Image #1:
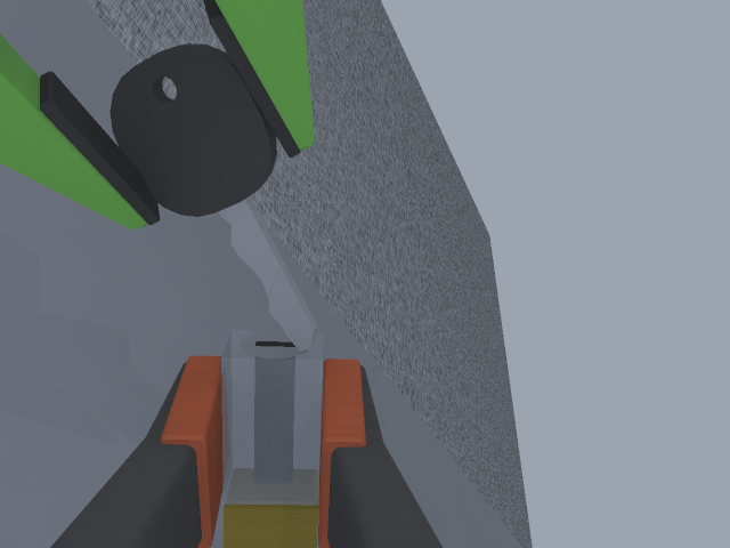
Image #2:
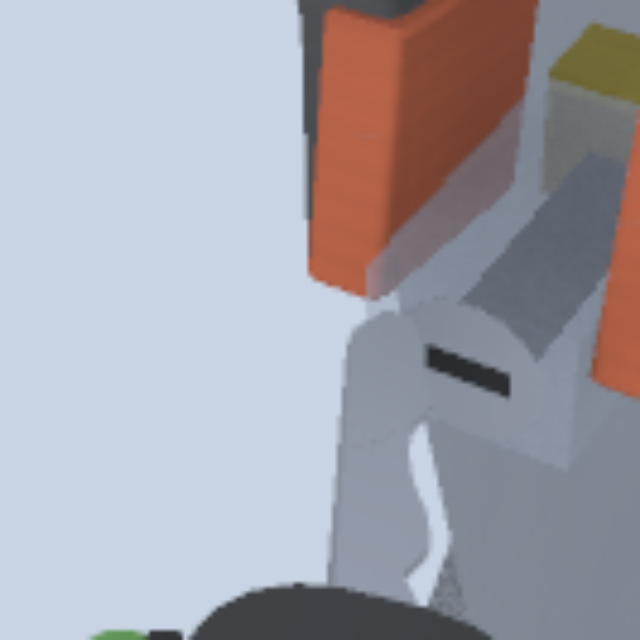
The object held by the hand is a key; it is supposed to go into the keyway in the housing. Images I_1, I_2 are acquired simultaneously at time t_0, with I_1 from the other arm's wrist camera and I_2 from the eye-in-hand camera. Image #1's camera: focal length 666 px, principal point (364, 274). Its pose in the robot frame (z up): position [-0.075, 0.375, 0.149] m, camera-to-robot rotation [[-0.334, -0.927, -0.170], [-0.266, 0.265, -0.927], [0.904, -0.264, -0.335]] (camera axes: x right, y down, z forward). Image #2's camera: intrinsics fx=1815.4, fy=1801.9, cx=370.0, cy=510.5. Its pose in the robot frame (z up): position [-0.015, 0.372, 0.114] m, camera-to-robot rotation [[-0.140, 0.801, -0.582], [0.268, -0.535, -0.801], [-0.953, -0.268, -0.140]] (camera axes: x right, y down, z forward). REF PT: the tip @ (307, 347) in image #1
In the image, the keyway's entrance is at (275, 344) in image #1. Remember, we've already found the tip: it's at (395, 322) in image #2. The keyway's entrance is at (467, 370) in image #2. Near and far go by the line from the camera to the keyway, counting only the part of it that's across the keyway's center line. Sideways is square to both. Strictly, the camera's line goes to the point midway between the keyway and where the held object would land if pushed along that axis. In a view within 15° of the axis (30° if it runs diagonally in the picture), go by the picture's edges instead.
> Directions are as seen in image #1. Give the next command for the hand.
Swing the key's back end 28° to the right, pivoting on its tip. Turn it 18° anticlockwise, as seen from its back end. Move the key 6 mm to the left and 3 mm away from the viewer. Then slide it straight in.
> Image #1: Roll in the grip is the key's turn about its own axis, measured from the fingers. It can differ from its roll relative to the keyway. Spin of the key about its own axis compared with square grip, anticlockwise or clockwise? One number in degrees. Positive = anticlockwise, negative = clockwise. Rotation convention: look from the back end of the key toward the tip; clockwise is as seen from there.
-18
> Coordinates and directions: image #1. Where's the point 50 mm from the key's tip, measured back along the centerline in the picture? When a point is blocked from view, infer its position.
(163, 76)
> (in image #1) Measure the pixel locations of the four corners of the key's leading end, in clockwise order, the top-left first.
(304, 346), (313, 343), (310, 348), (300, 351)
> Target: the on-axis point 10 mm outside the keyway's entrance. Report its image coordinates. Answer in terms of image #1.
(276, 291)
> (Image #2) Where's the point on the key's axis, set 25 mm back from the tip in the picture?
(381, 577)
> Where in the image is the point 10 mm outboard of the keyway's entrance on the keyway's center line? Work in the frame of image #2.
(400, 452)
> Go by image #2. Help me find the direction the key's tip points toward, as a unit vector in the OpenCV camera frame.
[0.05, -0.73, 0.68]
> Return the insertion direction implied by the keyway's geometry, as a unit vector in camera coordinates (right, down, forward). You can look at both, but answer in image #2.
[0.50, -0.63, 0.59]
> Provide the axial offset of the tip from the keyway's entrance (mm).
1 mm
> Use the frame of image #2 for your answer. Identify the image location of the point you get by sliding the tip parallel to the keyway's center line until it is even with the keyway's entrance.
(400, 316)
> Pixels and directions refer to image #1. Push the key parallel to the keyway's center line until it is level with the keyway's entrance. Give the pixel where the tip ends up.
(306, 351)
